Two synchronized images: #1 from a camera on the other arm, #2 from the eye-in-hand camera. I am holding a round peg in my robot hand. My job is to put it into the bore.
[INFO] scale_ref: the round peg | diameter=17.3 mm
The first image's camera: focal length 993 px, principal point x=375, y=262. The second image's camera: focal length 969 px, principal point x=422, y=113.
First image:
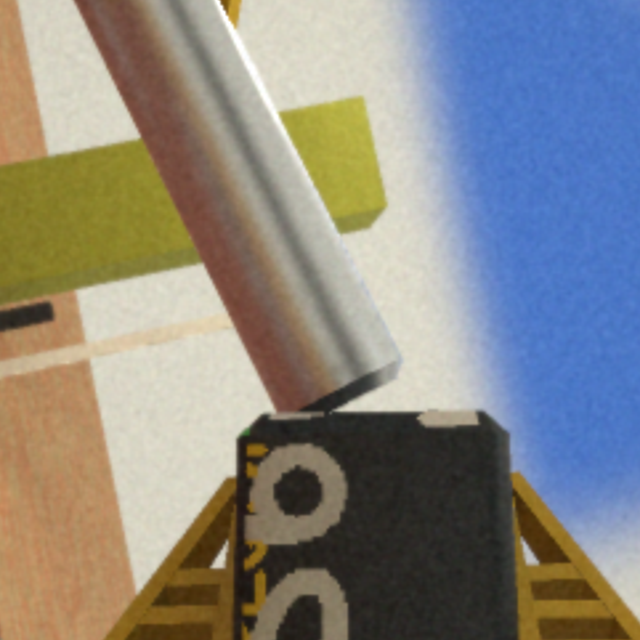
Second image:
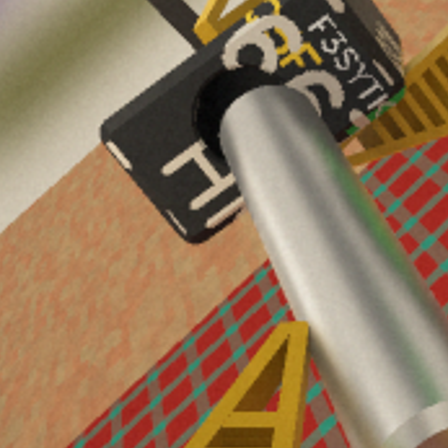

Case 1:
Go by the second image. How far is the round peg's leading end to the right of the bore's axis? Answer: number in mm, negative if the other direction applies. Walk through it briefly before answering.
Tip at x=266, y=124, bore at x=246, y=118
Gap along the axis ≈ 3.7 mm
Pushed straight in, it lands at x=269, y=120
Its miss has a component of 22.9 px to the right
Scale that way ≈ 5.66 px/mm
Offset = 22.9 / 5.66 = 4.0 mm
So: 4.0

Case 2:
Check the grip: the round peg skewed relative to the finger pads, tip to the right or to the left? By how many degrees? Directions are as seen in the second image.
left, 22 degrees

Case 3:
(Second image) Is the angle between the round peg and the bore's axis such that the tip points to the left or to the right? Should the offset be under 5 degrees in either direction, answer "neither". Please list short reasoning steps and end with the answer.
Tip at x=266, y=124
50 mm back along its center line: x=361, y=302
If it were straight, that would be at x=216, y=209
The difference has a component of 136.7 px to the right
At about 7.85 px/mm, that's 136.7 / 7.85 = 17.4 mm
Its rear end leans asin(17.4 / 50) = 20° that way, so its tip points to the left
So: left

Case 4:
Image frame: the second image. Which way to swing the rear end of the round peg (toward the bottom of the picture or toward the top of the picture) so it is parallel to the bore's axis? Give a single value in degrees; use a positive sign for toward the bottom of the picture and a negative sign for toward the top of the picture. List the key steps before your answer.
Tip at x=266, y=124
50 mm back along its center line: x=361, y=302
If it were straight, that would be at x=216, y=209
The difference has a component of 110.0 px toward the bottom of the picture
At about 7.44 px/mm, that's 110.0 / 7.44 = 14.8 mm
Its rear end leans asin(14.8 / 50) = 17° that way, so its tip points toward the top of the picture
So: -17
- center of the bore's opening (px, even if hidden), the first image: x=371, y=435
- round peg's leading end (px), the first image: x=349, y=403
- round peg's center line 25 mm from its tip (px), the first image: x=261, y=229
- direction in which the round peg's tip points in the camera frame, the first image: [0.46, 0.88, -0.14]
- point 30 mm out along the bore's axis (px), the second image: x=217, y=159
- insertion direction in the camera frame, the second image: [-0.03, -0.20, 0.98]
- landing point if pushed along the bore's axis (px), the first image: x=349, y=433
